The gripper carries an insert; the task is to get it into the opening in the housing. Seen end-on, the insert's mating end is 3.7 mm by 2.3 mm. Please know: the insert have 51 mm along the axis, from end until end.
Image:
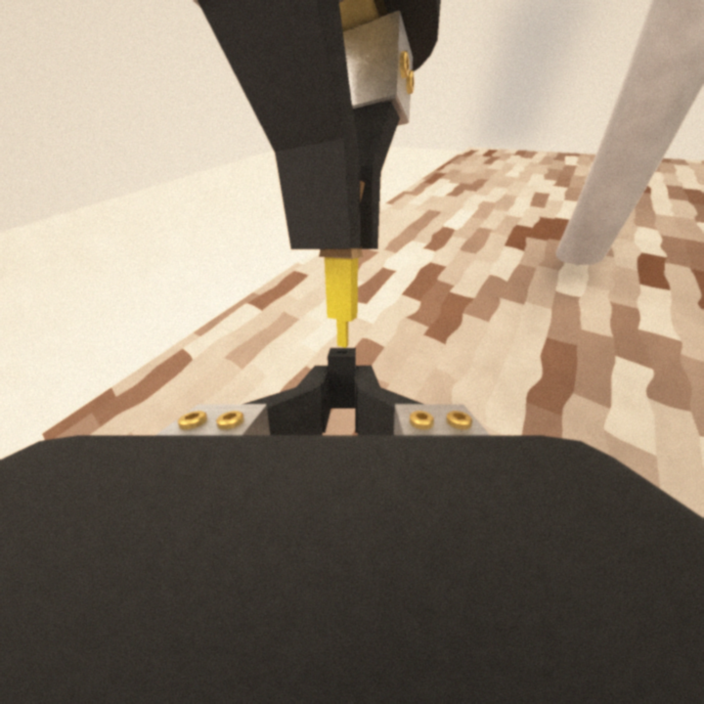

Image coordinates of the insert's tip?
(342, 345)
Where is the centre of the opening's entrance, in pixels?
(342, 351)
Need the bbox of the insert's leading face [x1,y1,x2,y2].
[337, 343, 348, 347]
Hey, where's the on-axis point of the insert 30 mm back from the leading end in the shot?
(341, 261)
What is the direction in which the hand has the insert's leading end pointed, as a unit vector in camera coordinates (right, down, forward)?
[-0.02, 0.90, 0.44]
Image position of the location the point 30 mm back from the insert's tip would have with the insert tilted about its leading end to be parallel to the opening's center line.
(340, 260)
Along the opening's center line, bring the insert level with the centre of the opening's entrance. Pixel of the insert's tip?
(343, 354)
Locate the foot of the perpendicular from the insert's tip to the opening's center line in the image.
(341, 343)
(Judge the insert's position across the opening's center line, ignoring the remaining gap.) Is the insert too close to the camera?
Yes.
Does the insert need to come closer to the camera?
No.
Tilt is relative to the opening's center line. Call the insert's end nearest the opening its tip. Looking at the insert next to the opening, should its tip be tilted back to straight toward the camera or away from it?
Its tip should be tilted back toward the camera.
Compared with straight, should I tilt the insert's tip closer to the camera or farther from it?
Closer to the camera.
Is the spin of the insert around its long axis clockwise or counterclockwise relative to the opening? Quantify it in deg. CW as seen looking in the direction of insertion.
Can't tell exactly from this view: somewhere between 44 degrees clockwise and 4 degrees counterclockwise. I'd look again from closer, or from another side.
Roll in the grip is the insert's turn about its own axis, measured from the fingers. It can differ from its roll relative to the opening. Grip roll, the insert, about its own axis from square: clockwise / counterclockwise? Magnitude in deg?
Unclear from this view: probably between 15 degrees clockwise and 32 degrees counterclockwise. A closer look or another angle would help.
